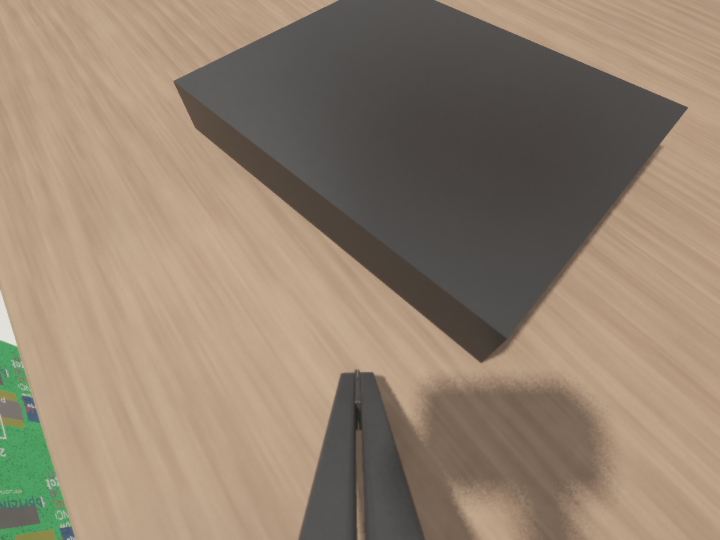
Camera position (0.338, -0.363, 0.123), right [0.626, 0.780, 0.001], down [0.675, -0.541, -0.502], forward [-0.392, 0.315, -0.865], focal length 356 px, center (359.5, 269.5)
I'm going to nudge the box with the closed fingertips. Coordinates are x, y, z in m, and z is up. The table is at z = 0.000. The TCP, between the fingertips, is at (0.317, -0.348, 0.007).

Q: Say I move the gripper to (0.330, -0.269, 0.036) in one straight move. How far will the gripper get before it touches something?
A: About 0.034 m
